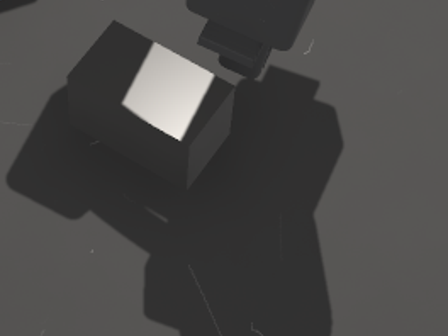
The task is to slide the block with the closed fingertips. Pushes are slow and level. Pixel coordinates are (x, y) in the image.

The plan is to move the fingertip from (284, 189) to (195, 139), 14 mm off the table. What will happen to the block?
It slides along with almost no turn.
